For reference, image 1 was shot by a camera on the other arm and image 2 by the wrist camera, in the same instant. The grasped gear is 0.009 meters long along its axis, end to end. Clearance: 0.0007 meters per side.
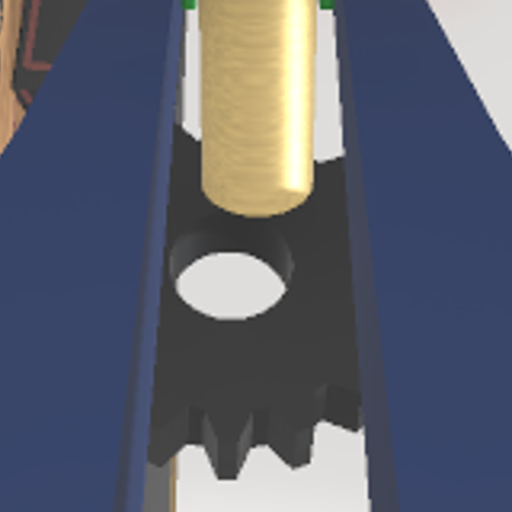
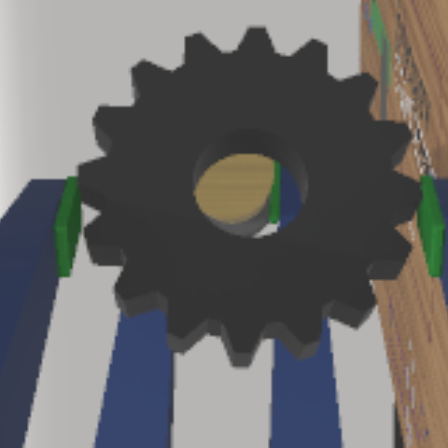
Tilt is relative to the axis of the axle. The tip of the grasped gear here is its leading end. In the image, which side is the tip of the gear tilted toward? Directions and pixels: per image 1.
Right

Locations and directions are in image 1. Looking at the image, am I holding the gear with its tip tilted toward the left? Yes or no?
No

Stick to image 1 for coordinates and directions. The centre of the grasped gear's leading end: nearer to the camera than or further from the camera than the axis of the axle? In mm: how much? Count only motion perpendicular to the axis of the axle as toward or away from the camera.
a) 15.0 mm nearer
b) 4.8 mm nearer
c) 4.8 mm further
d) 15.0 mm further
b

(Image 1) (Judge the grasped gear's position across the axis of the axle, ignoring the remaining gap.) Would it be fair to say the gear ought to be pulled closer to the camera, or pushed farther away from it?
pushed

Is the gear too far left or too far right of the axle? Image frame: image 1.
left

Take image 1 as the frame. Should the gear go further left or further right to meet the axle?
right

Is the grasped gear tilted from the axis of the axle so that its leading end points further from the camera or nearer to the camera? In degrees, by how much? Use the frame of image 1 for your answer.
17.2° nearer

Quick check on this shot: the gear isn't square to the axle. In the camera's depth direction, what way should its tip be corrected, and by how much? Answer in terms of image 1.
Away from the camera, 17.2°
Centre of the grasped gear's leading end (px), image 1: (231, 263)
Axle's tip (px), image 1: (257, 180)
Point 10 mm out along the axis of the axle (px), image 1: (256, 245)
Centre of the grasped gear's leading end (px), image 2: (247, 204)
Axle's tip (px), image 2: (227, 171)
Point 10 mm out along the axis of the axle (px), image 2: (225, 167)
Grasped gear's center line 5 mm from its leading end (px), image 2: (249, 192)
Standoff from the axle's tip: 8.7 mm
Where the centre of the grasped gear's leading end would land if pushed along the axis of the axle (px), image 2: (247, 206)
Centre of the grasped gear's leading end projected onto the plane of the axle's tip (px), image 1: (230, 205)

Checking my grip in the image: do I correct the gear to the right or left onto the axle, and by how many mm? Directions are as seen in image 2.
Left, 2.9 mm
